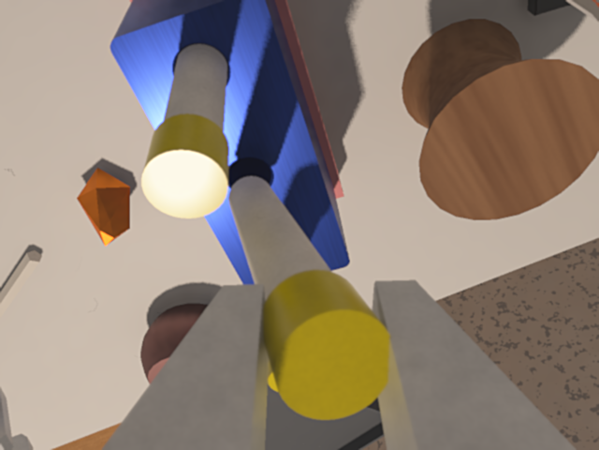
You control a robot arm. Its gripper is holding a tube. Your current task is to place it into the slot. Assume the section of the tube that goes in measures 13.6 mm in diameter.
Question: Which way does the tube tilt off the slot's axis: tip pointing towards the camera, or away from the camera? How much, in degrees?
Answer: away, 24°
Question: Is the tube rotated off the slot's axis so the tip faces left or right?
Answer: left
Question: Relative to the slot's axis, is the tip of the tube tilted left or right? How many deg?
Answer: left, 7°
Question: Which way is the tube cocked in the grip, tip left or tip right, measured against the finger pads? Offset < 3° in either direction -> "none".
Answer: left
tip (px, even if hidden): (250, 197)
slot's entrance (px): (249, 177)
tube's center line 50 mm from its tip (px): (279, 254)
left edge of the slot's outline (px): (227, 177)
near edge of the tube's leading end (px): (249, 178)
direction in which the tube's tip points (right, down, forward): [-0.21, -0.29, 0.93]
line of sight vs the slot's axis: 36°
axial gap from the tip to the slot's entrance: 10.6 mm
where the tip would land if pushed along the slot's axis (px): (250, 177)
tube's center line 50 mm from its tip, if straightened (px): (253, 333)
